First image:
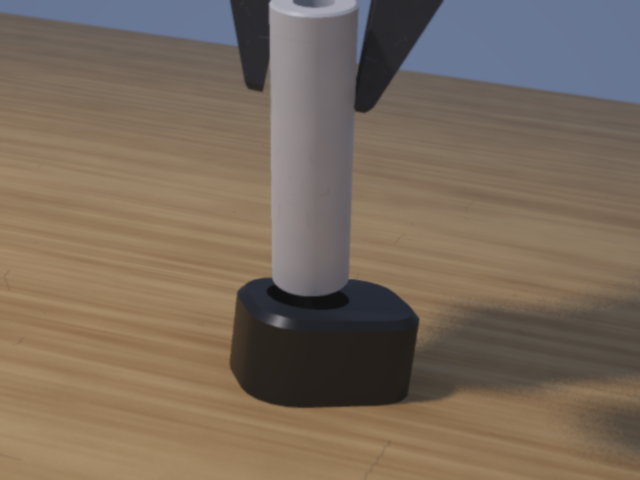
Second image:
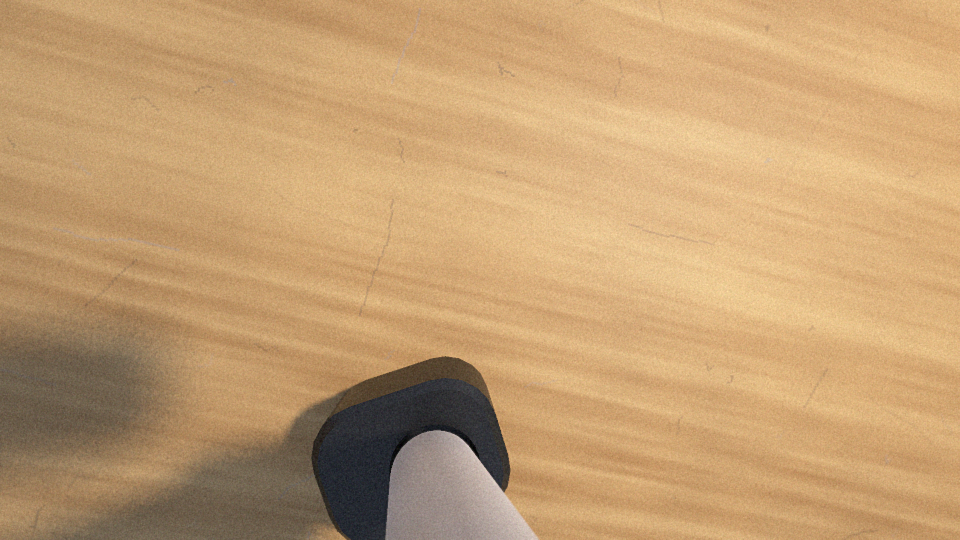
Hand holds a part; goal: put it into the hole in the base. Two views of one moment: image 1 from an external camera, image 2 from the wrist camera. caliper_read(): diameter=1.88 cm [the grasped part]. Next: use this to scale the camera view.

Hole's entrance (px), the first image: (308, 295)
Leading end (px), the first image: (310, 275)
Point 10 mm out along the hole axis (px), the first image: (312, 256)
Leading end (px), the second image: (434, 476)
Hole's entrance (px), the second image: (435, 468)
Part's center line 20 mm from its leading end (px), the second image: (444, 511)
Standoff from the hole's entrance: 5.6 mm
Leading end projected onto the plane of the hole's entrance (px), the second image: (435, 463)
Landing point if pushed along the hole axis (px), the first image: (307, 297)
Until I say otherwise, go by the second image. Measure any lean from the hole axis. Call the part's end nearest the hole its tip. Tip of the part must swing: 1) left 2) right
2
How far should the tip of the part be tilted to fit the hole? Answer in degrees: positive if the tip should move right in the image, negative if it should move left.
+5°
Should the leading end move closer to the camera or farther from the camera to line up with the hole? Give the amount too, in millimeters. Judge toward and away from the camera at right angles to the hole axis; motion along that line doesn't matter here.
1.3 mm farther
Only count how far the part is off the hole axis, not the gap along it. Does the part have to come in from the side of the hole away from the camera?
No
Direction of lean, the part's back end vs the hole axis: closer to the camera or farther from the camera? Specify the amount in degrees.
15 degrees closer
